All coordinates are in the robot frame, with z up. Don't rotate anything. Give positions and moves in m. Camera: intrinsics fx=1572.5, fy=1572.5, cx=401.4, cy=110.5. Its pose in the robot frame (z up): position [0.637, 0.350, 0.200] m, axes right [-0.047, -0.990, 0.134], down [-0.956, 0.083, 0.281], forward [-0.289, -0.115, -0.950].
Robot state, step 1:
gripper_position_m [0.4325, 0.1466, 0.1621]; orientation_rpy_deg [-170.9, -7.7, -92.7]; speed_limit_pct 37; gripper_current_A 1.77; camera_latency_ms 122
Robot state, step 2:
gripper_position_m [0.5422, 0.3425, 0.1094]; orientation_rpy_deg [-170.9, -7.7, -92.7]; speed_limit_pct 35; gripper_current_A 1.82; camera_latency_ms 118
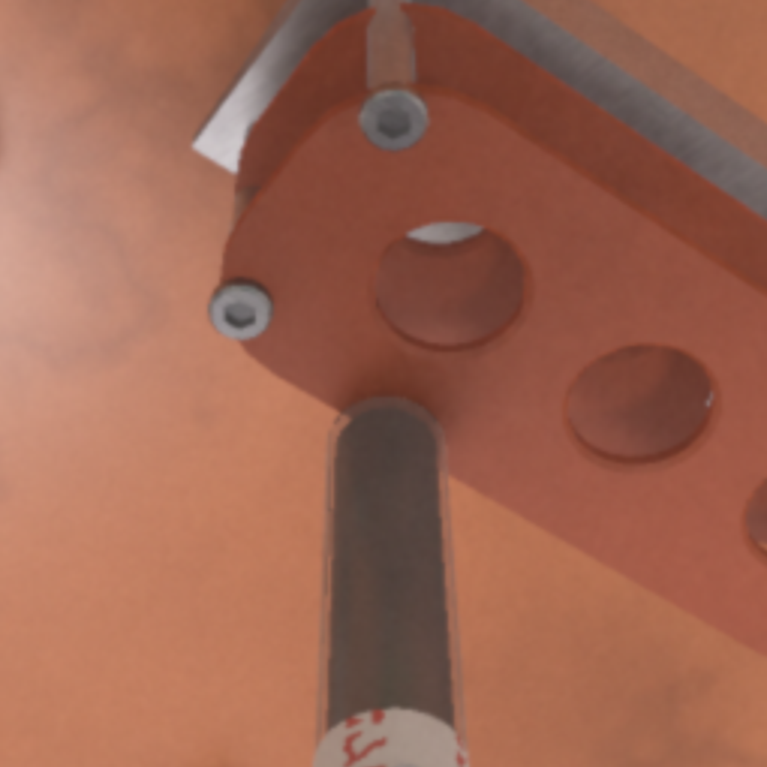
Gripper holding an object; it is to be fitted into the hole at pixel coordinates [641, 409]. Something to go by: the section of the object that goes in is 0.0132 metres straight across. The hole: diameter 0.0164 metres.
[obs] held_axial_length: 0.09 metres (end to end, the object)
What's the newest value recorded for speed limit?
35%

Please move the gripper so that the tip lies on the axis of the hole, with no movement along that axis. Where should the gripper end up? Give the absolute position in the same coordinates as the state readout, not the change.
[0.5436, 0.3142, 0.1131]
